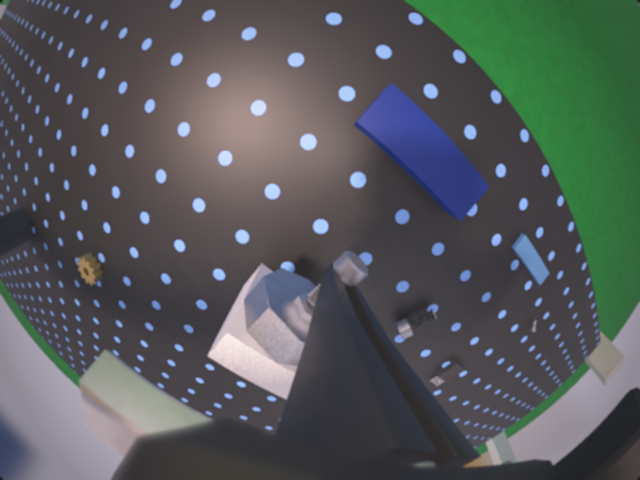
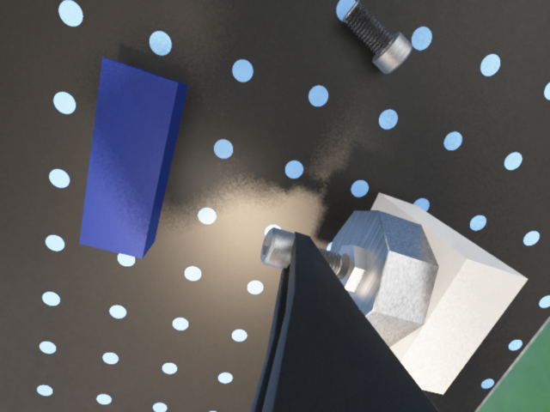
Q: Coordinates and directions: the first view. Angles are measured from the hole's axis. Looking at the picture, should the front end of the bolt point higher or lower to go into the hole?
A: lower
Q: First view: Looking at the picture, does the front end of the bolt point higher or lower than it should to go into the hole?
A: higher
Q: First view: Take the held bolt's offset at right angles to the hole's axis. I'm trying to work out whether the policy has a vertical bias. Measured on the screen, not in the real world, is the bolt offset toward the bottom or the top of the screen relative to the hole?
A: Top
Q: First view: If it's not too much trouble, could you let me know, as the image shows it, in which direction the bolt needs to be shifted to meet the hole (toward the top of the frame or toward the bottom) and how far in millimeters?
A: Toward the bottom of the frame, 2 mm
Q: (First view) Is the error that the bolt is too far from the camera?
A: Yes
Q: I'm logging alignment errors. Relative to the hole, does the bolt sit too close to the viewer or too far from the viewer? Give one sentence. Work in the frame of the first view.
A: It sits too far from the viewer.
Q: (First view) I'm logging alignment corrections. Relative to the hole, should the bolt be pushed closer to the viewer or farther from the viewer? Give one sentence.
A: It should be pushed closer to the viewer.
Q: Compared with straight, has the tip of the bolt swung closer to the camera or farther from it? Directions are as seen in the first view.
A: farther
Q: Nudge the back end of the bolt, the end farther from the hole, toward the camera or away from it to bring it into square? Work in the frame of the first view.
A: Away from it
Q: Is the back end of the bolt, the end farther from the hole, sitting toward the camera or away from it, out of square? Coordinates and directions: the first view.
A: Toward the camera
